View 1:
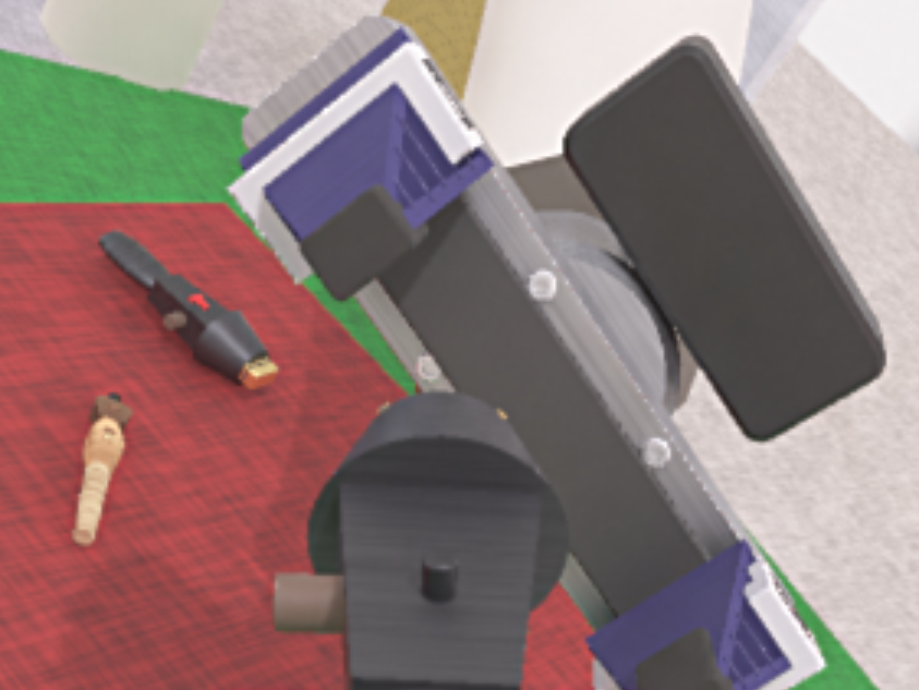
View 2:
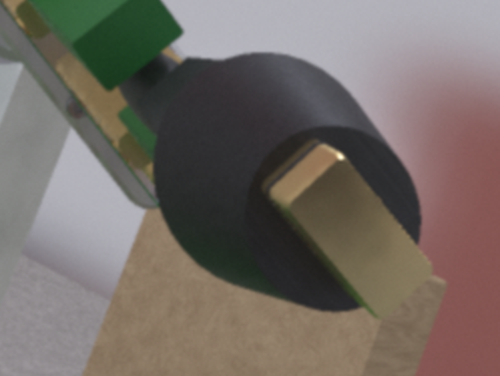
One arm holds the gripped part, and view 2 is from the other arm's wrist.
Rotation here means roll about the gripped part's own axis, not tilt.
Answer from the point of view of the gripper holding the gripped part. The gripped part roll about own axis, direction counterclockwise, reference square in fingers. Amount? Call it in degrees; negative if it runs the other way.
-3
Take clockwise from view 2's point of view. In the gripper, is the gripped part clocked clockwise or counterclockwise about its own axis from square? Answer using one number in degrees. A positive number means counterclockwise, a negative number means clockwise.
3
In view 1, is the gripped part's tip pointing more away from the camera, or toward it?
Away
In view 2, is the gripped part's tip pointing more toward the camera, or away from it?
Toward
